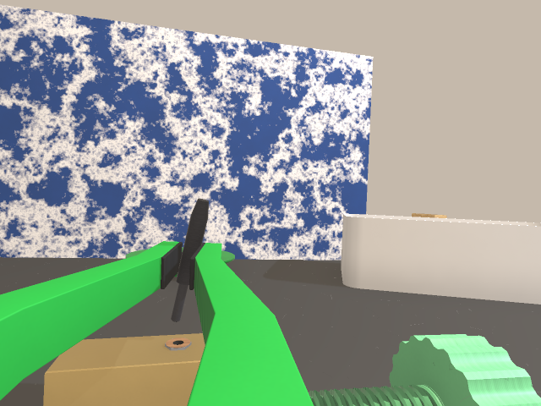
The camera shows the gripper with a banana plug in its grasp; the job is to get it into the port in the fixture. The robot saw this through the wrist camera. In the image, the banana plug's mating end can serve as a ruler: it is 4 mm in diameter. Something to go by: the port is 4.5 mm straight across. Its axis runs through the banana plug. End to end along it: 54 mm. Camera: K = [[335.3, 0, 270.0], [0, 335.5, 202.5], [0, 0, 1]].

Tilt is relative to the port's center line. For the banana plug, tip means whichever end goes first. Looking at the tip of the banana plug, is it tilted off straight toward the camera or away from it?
Away
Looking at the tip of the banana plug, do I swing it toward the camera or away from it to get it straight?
Toward
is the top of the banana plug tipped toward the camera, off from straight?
yes
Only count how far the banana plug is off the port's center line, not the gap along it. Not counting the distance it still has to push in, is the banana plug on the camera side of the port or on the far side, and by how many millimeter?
On the far side, 5.6 mm.
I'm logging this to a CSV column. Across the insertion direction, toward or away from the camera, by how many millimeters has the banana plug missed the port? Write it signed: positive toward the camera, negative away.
-5.6
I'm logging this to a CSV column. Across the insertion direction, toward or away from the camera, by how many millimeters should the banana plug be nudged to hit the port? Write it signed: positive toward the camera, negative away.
5.6
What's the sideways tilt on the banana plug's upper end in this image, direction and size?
Right, 10°
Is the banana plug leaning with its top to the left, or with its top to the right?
Top to the right
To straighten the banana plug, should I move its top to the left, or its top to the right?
Top to the left
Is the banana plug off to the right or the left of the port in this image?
The left
